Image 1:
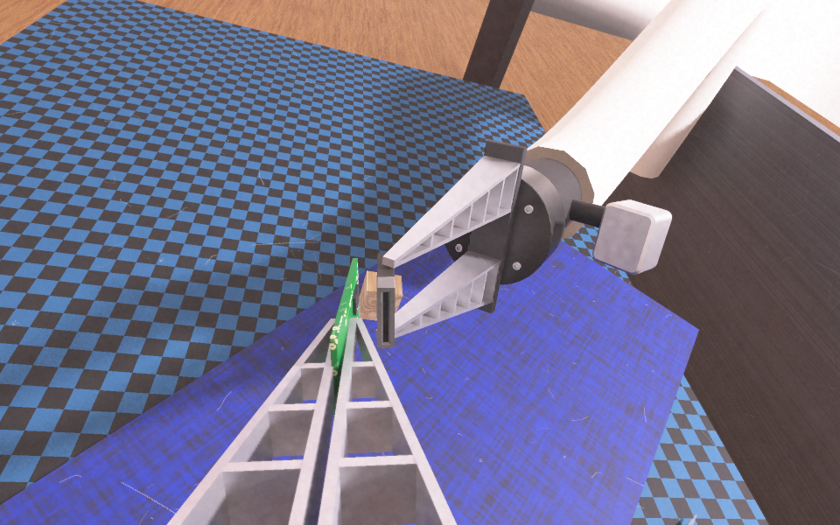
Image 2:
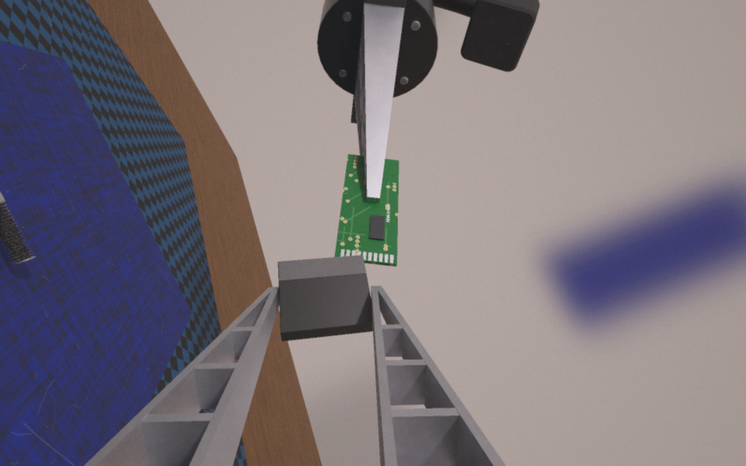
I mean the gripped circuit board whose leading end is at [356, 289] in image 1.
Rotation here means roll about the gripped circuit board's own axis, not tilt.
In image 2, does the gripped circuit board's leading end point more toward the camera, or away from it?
toward
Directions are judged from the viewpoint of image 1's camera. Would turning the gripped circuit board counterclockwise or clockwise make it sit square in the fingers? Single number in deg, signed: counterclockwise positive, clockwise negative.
0
